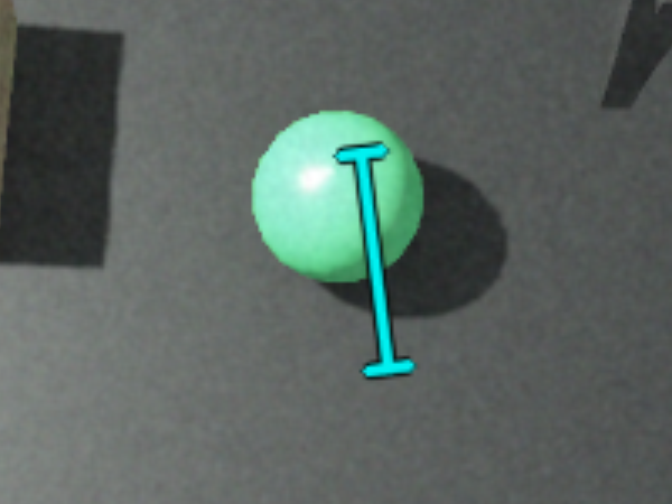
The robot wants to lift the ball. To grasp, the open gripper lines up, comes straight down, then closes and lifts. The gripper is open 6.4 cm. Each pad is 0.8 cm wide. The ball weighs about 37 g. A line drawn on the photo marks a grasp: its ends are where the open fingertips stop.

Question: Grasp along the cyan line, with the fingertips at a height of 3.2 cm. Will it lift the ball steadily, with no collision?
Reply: No
